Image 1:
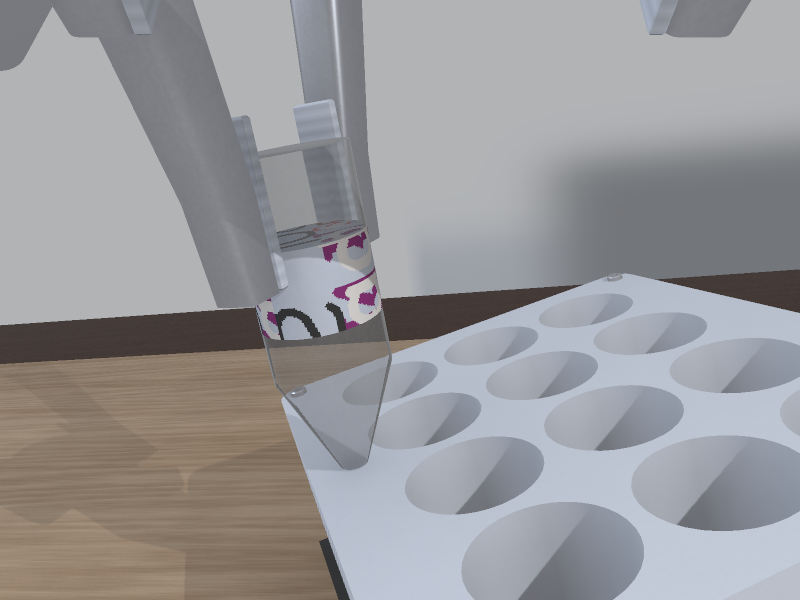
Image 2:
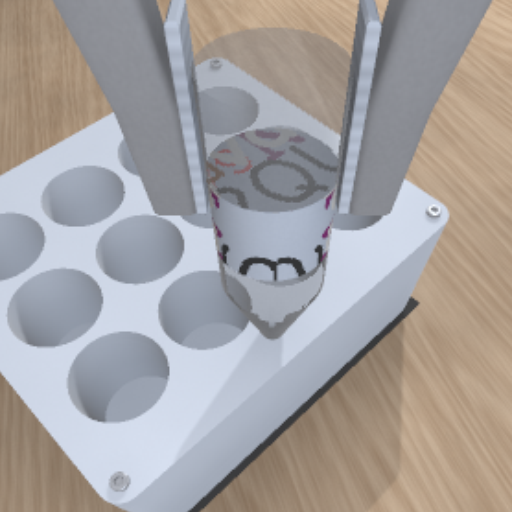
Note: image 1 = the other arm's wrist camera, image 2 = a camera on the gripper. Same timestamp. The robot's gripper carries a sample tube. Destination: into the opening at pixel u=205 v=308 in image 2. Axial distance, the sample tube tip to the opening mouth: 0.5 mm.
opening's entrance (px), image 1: (424, 419)
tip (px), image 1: (354, 462)
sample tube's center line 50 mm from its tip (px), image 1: (304, 238)
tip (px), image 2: (272, 330)
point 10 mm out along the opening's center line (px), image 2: (200, 287)
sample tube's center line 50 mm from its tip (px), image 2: (272, 169)
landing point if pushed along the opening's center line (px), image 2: (272, 331)
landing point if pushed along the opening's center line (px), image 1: (354, 463)

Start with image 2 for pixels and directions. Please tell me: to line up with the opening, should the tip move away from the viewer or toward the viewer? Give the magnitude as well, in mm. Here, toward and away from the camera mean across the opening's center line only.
away, 10 mm

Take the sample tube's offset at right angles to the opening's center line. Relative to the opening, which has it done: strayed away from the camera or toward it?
toward

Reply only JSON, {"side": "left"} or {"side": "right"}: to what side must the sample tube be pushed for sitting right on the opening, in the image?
{"side": "left"}

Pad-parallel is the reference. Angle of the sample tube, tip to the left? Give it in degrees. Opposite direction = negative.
0.0

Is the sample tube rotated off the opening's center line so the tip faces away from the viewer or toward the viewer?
toward

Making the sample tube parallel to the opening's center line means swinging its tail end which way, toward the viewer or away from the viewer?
toward

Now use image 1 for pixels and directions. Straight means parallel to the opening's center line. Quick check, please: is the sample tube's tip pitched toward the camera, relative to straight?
No
